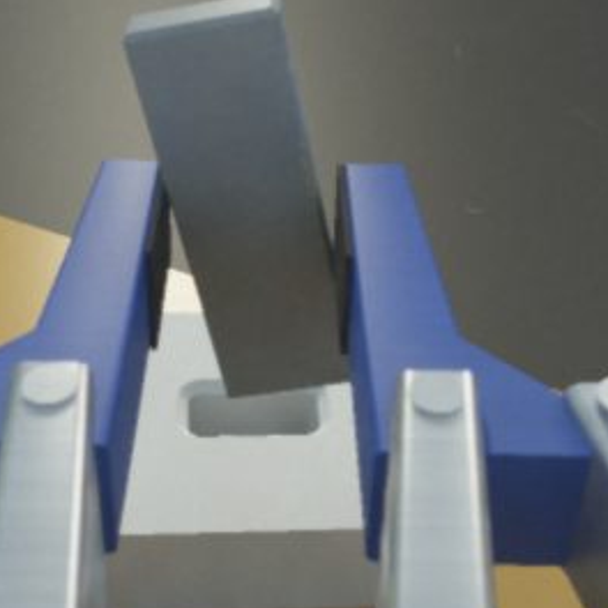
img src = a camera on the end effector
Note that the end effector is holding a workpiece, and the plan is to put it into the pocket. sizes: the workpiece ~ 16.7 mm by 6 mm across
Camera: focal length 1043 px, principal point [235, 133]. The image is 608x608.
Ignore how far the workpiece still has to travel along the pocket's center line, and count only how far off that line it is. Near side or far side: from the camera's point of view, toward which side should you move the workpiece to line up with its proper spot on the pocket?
Far side

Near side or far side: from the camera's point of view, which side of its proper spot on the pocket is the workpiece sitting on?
Near side

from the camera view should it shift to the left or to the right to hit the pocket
to the left

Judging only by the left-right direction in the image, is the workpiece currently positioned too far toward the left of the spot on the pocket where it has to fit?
No

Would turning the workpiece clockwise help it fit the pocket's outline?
No.

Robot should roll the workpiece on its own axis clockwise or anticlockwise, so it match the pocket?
anticlockwise

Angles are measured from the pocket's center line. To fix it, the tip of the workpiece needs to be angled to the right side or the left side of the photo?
It needs to be angled to the left side.

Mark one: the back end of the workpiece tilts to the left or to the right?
left
